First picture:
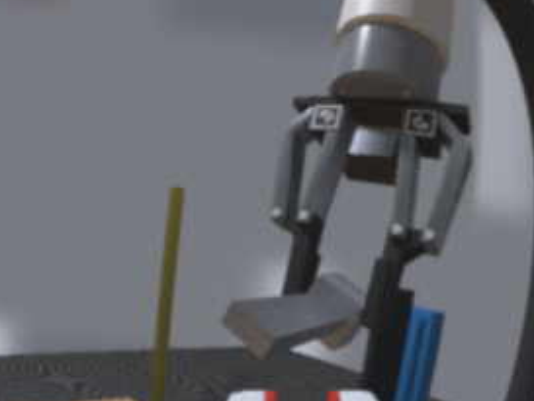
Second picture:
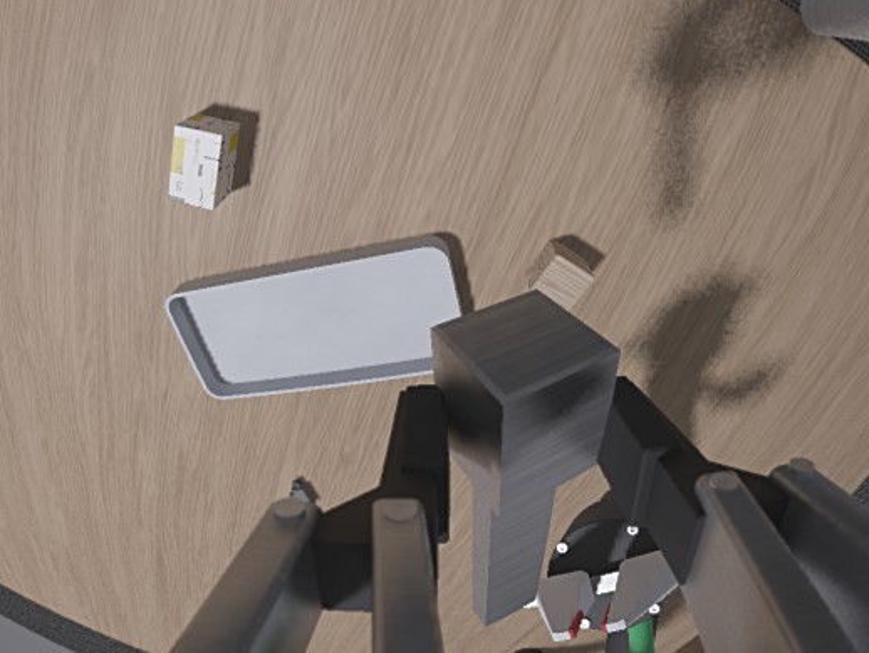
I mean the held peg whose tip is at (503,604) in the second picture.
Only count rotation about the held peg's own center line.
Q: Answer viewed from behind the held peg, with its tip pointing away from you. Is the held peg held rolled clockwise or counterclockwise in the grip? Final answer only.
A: Counterclockwise
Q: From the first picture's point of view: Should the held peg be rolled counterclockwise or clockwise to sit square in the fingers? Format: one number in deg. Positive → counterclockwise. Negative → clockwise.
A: 26
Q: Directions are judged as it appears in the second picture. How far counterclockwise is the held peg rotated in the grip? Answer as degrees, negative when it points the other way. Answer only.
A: 26
